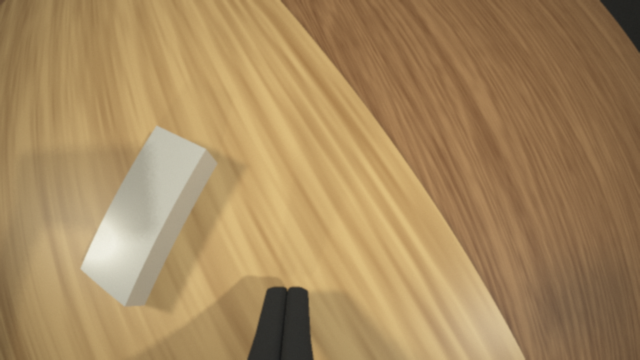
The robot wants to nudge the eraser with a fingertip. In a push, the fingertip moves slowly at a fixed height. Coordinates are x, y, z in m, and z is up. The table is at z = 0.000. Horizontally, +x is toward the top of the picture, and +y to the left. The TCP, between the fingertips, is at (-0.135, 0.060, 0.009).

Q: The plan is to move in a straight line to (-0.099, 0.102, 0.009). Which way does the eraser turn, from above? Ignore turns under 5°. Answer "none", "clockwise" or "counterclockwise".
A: counterclockwise

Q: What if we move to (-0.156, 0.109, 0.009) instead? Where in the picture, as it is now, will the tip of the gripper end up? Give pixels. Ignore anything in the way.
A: (144, 346)

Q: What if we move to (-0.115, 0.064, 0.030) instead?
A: (263, 217)

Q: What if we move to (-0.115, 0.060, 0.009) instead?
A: (289, 232)
